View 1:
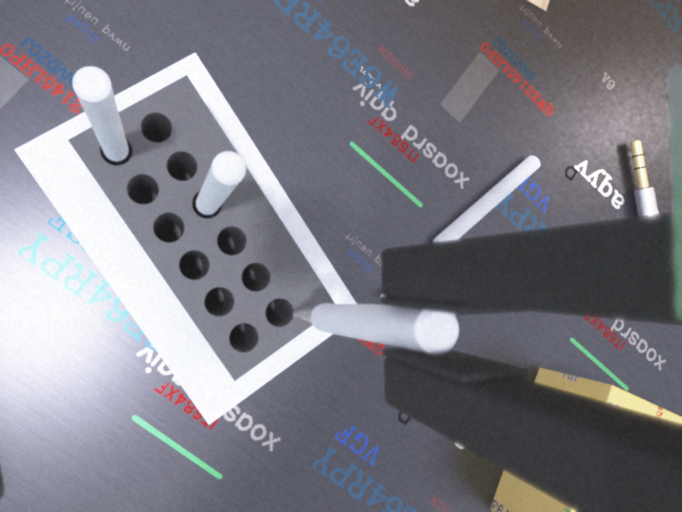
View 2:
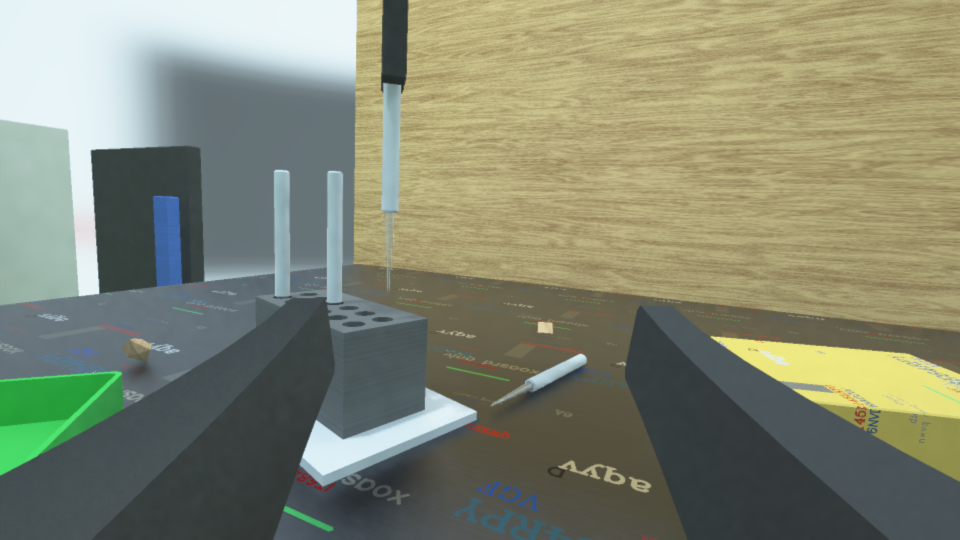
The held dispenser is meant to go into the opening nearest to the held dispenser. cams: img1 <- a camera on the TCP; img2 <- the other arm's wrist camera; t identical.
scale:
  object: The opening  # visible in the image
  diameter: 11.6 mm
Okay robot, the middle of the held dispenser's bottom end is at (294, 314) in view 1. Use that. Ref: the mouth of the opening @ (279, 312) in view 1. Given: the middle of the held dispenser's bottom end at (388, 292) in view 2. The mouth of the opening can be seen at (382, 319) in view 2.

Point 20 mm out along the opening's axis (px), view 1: (290, 315)
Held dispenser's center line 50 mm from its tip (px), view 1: (330, 318)
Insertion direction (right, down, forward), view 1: [-0.29, 0.03, 0.96]
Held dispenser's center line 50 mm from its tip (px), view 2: (390, 198)
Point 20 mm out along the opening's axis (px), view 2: (383, 282)
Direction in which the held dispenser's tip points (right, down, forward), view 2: [-0.04, 1.00, 0.09]
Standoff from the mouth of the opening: 14.6 mm
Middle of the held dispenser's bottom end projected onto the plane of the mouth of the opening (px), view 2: (387, 319)
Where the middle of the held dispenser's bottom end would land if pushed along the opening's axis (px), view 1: (286, 312)
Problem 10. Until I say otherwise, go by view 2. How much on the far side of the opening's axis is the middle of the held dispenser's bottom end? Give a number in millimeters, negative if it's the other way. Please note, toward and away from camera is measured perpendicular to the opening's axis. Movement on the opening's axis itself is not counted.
0.2
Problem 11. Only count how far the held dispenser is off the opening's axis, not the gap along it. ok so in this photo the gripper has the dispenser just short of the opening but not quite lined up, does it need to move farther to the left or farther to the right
farther to the left
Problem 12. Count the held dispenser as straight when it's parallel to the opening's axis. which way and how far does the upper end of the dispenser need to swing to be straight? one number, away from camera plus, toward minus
-2°
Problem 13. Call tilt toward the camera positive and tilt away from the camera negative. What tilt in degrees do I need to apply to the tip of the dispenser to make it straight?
-2°
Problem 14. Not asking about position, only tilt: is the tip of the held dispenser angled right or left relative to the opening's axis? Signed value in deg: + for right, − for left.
0
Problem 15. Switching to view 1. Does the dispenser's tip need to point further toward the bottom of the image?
No
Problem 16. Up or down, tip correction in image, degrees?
Up 2°
